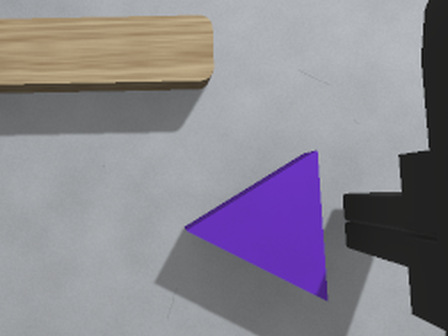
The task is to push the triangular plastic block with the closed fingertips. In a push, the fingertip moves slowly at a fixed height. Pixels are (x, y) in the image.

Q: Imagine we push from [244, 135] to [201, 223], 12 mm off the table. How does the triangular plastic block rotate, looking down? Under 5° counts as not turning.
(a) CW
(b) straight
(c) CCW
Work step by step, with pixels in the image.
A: In the image, it goes mostly down.
The center of mass is at [271, 224].
The push's line passes left of the center of mass.
Pushing down, left of the center of mass, turns it counterclockwise.
Answer: c
